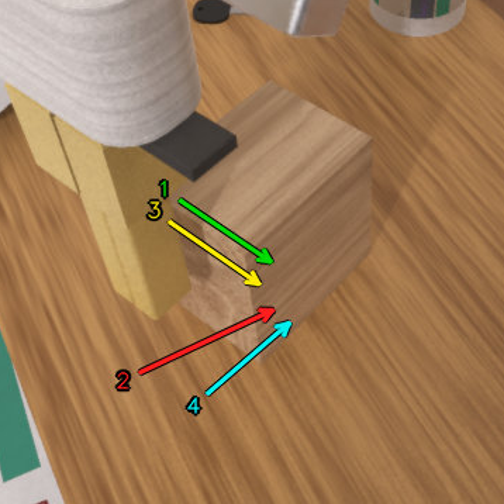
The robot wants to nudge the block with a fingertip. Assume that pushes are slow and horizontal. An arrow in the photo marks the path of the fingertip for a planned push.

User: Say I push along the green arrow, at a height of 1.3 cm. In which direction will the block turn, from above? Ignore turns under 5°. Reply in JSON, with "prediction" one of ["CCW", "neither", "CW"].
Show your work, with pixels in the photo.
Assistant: The push goes from (180, 200) to (270, 261).
In the photo, it goes mostly right.
The center of mass is at (265, 222). Projected to the push's height, it's at (270, 260).
The push's line passes through the center of mass.
Pushing right, through the center of mass, slides it with almost no turn.
Answer: {"prediction": "neither"}
